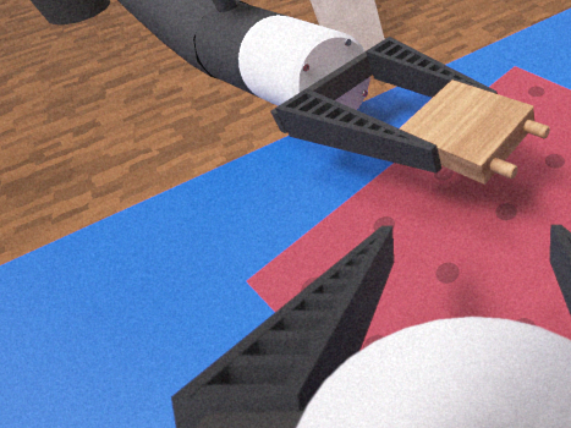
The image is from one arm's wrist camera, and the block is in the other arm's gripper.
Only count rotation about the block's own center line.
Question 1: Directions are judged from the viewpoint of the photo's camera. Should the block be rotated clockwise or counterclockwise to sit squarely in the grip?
Clockwise
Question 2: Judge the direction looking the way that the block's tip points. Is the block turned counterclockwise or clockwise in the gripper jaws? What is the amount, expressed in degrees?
5° clockwise
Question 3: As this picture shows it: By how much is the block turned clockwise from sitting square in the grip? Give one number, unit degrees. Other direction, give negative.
-5
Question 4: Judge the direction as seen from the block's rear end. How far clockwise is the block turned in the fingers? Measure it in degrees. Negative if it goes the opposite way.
5
